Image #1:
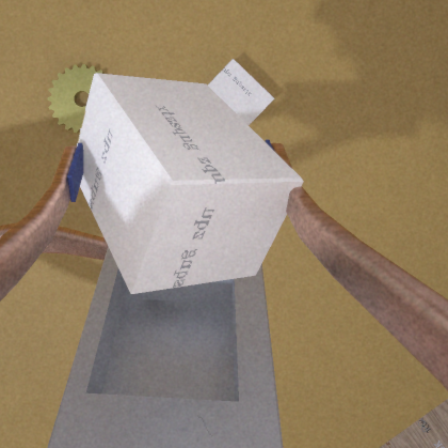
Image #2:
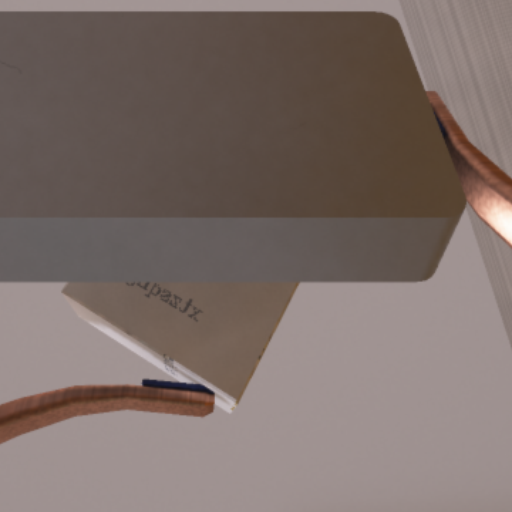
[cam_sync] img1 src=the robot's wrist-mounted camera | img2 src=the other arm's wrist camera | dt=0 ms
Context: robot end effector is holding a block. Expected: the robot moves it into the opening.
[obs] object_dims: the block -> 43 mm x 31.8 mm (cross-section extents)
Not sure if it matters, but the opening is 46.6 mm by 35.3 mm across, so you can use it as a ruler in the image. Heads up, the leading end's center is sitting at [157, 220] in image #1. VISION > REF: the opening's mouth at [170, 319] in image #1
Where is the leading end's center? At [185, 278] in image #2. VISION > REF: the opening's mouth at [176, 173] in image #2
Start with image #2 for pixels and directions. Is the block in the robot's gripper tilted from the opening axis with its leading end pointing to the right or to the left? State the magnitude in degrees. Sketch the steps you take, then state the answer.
Leading end at [185, 278]
20 mm back along its center line: [185, 298]
If it were straight, that would be at [185, 324]
The difference has a component of 0.5 px to the right
At about 4.2 px/mm, that's 0.5 / 4.2 = 0.1 mm
Its tail end leans asin(0.1 / 20) = 0° that way
=> 0°

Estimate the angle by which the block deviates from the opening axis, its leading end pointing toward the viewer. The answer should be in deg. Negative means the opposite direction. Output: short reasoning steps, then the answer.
Leading end at [185, 278]
20 mm back along its center line: [185, 298]
If it were straight, that would be at [185, 324]
The difference has a component of 23.5 px away from the viewer
At about 3.86 px/mm, that's 23.5 / 3.86 = 6.1 mm
Its tail end leans asin(6.1 / 20) = 18° that way, so its leading end points toward the viewer
=> 18

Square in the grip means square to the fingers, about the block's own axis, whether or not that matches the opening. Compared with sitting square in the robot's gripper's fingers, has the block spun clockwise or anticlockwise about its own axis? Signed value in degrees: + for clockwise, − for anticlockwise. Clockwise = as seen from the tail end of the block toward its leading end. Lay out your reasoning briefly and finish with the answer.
Across its leading end, its midline runs from [104, 230] to [272, 330]
Square in the fingers, that would run from [88, 269] to [283, 287]
So it's rolled about 26° anticlockwise
=> -26

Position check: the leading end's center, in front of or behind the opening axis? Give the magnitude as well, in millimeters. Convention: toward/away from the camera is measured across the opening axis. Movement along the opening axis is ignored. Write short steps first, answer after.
Image #2: leading end at [185, 278], opening at [176, 173]
Image #1: leading end at [157, 220], opening at [170, 319]
Let g be the gap along the axis, d the offset away from image #2's camera, and s the offset to the right in image #2
s ≈ 1.7 mm
In image #2 it looks 22.4 mm out along the axis: 0.64 g - 0.76 d + 0.01 s = 22.4
In image #1 it looks -2.6 mm across the axis (right is positive): 0.99 d + 0.11 s = -2.6
Solving: g = 31.6 mm, d = -2.8 mm
=> In front, 2.8 mm

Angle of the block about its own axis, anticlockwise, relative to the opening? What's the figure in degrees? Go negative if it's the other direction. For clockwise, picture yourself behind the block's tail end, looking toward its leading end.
31

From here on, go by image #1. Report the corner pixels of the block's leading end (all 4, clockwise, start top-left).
[73, 170], [175, 169], [251, 275], [131, 293]

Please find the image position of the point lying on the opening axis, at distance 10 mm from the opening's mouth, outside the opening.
[169, 291]

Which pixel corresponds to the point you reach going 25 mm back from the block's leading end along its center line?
[188, 133]

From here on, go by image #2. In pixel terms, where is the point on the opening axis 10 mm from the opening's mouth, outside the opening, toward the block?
[176, 206]

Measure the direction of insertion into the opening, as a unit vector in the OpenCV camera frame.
[0.00, -0.72, -0.69]

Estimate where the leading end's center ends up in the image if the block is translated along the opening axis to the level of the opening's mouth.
[185, 185]

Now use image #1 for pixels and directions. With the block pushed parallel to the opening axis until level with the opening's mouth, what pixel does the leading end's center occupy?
[160, 314]
